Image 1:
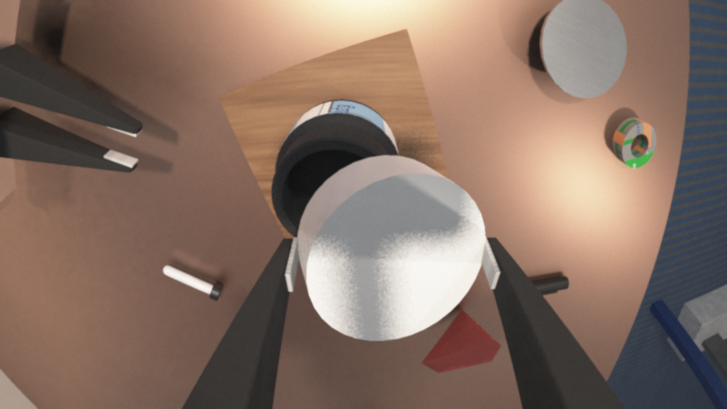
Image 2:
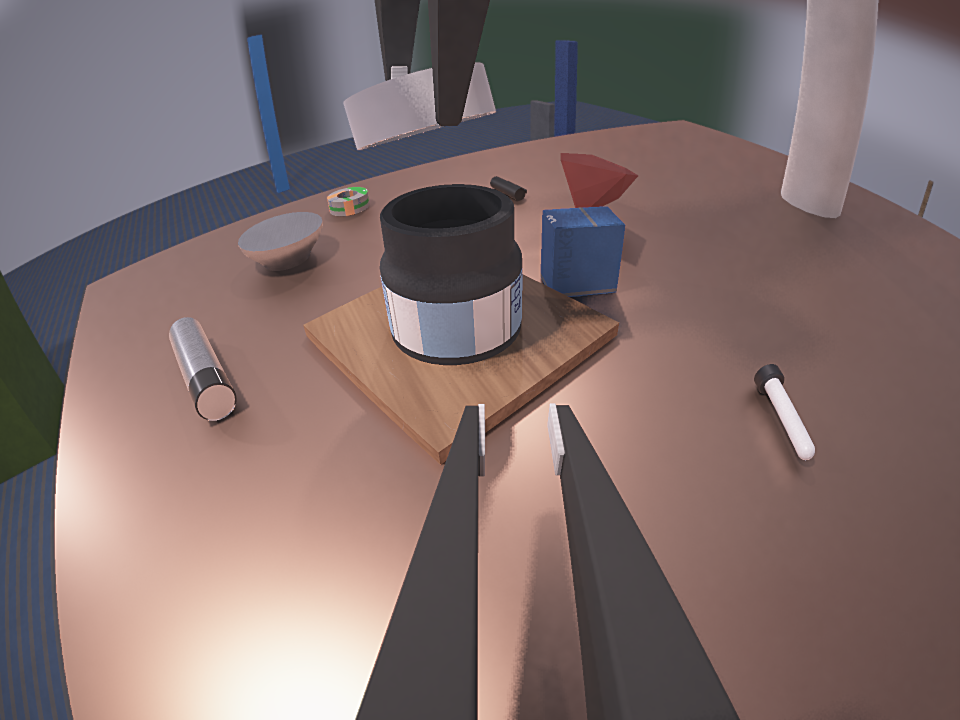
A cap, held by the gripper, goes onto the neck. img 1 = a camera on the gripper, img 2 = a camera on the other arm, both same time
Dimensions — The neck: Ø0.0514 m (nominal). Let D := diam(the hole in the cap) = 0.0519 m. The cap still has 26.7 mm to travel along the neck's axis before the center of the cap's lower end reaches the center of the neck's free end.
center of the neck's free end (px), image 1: [334, 199]
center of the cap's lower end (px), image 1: [381, 237]
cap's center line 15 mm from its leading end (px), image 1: [397, 259]
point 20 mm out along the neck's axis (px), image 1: [330, 226]
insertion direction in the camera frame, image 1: [0.00, -0.47, 0.88]
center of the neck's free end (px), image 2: [446, 205]
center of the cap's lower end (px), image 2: [426, 129]
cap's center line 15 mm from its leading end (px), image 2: [416, 94]
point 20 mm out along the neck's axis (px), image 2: [442, 155]
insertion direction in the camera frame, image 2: [0.04, 0.76, 0.65]
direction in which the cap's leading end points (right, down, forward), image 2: [0.24, 0.86, 0.45]
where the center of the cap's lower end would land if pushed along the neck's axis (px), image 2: [431, 192]
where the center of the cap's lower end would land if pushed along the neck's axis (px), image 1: [378, 200]
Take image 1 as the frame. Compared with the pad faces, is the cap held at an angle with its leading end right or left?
left
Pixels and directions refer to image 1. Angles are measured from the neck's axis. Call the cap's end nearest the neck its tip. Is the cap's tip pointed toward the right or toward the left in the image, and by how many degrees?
Toward the left, 16.2°
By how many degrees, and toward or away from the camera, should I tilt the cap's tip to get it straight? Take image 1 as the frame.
6.7 degrees, toward the camera.
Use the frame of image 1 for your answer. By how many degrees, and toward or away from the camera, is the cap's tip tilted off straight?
6.7 degrees, away from the camera.
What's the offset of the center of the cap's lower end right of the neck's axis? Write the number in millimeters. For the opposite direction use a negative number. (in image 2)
-5.4
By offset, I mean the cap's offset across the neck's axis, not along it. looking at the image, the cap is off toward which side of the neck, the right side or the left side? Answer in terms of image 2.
the left side
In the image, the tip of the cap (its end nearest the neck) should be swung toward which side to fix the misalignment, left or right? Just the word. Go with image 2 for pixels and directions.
left
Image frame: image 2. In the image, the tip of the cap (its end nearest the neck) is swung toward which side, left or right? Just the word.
right
